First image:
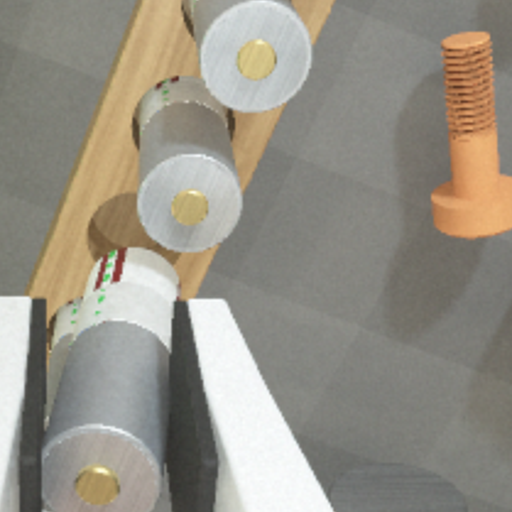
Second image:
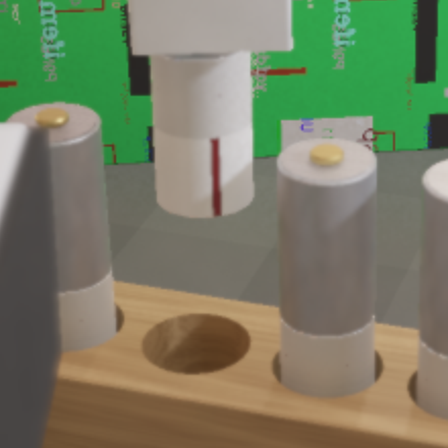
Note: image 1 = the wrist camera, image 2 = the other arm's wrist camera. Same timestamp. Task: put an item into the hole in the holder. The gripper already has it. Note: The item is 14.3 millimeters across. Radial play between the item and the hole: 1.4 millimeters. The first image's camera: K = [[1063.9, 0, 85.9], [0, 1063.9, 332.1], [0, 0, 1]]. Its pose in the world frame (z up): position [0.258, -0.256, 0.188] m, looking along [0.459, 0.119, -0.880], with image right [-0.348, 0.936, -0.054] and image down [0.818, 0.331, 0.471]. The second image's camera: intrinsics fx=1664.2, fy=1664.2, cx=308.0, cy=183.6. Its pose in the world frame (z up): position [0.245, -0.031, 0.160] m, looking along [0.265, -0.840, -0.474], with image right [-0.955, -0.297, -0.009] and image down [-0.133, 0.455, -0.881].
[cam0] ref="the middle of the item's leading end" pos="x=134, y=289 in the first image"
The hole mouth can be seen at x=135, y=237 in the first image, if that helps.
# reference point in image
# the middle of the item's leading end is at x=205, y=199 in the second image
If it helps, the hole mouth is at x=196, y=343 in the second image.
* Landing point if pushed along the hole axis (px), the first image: x=136, y=225
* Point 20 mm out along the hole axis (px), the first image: x=133, y=287
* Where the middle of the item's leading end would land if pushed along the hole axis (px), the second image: x=211, y=342
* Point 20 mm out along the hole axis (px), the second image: x=190, y=231
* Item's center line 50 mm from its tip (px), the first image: x=98, y=481
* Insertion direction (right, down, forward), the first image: [0.05, -0.47, 0.88]
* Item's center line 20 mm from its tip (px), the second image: x=200, y=72
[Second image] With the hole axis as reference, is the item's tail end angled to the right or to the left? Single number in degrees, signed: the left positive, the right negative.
-1
